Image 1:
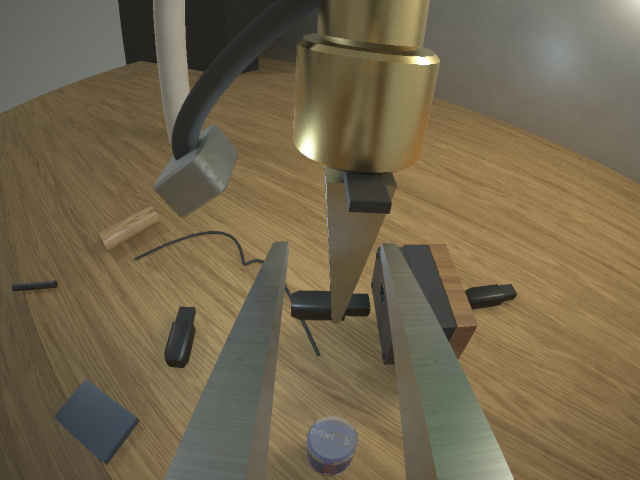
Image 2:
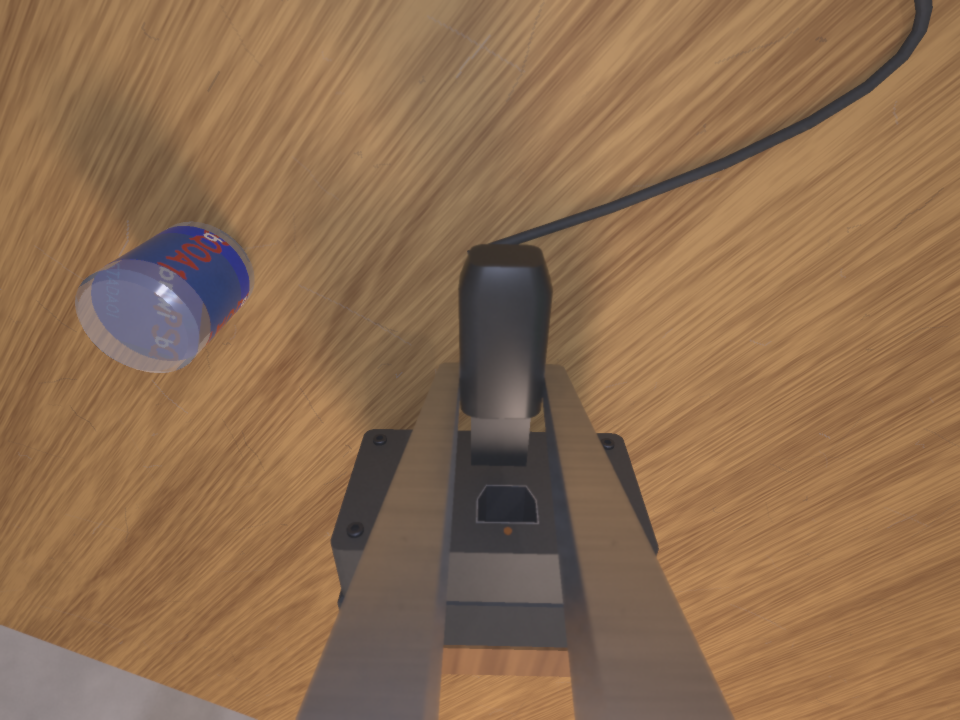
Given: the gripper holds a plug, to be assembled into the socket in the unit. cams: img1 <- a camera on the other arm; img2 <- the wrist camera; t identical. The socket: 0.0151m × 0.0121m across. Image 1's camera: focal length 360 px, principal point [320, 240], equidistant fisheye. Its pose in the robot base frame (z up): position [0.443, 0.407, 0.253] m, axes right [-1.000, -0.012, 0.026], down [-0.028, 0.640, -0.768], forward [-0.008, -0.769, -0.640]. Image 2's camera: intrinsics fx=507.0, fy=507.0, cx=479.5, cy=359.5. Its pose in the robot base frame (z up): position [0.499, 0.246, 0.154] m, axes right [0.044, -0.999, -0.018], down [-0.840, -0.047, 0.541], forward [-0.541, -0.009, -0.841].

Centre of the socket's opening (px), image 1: [382, 294]
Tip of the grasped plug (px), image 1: [368, 306]
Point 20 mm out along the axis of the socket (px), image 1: [354, 294]
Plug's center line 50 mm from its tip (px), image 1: [299, 305]
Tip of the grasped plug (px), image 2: [498, 450]
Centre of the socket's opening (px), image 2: [506, 503]
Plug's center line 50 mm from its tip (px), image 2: [505, 280]
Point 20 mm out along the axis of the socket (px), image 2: [509, 446]
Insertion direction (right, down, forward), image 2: [-0.01, 0.84, 0.54]
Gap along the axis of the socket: 9.0 mm
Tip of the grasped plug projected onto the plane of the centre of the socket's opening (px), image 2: [497, 475]
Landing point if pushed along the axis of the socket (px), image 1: [380, 305]
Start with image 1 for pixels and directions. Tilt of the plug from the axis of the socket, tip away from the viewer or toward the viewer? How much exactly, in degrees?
Away, 1°
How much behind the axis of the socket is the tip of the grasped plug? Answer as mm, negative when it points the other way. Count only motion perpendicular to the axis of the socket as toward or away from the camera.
6.2
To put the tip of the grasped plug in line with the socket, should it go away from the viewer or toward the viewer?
Toward
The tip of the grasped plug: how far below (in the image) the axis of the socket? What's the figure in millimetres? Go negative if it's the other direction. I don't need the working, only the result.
8.4
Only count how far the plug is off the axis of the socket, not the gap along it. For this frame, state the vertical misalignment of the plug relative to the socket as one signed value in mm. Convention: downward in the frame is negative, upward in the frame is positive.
-8.4 mm
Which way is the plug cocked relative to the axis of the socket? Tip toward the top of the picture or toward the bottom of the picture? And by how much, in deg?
Down, 1°
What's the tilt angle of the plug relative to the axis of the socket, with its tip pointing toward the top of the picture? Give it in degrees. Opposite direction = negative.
-1
